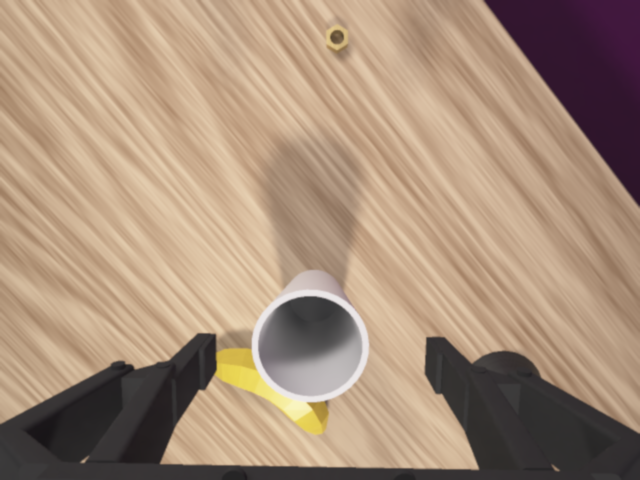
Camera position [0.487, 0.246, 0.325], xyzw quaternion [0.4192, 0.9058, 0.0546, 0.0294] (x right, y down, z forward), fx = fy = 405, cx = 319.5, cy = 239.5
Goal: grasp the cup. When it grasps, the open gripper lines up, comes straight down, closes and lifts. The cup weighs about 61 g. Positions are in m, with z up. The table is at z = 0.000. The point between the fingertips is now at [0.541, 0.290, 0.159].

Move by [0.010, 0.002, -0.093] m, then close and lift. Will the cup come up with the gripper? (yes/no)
yes

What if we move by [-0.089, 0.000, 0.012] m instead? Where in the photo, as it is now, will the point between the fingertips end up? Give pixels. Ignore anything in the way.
[473, 194]

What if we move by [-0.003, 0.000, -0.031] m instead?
[325, 323]
